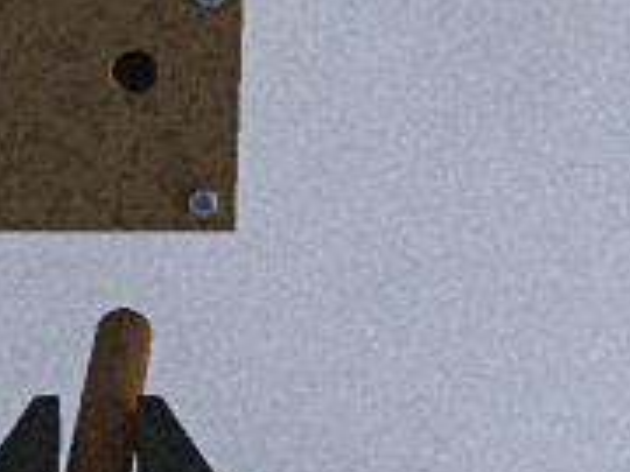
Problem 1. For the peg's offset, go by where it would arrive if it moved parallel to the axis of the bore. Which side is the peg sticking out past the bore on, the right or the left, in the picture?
left

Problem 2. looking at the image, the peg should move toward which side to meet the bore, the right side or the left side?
the right side

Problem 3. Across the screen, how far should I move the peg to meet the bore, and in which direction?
2.9 mm to the right

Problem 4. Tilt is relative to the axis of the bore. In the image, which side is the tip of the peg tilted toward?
Right

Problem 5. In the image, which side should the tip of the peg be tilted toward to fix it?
Left

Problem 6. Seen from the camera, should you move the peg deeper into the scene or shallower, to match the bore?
Shallower
